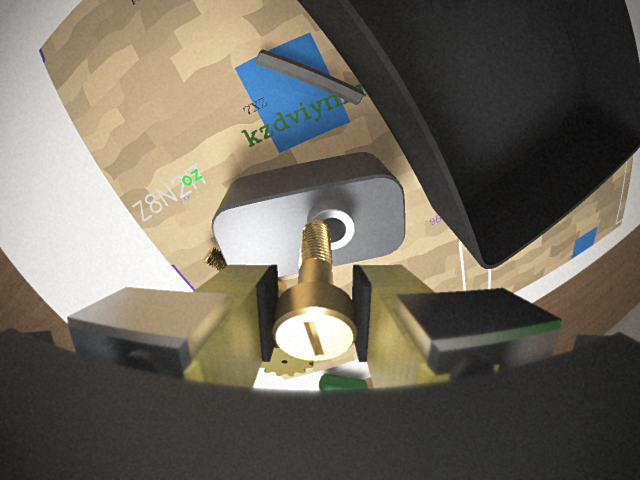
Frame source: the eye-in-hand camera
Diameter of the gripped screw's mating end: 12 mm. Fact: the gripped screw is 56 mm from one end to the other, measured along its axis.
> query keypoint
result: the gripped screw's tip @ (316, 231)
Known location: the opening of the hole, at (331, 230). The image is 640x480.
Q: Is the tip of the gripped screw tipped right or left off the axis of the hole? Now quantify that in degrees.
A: Right, 4°

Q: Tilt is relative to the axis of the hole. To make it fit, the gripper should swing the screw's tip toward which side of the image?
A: Left

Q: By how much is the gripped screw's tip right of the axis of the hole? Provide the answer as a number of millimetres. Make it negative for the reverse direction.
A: -6.4

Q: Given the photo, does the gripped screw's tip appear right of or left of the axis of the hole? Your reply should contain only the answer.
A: Left

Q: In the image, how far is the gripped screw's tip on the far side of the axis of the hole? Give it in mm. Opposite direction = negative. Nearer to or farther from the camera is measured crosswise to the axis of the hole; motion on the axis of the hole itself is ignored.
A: -1.2

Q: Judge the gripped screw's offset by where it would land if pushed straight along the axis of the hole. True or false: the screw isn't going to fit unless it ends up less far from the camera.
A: False
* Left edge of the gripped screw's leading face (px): (303, 233)
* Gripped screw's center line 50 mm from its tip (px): (314, 323)
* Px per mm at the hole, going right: 2.4
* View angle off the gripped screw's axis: 31°
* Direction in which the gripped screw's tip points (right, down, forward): [0.00, -0.54, 0.84]
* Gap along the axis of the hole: 0.6 mm
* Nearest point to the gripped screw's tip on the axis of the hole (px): (331, 231)
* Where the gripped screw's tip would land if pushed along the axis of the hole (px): (316, 231)
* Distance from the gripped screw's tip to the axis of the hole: 6.5 mm
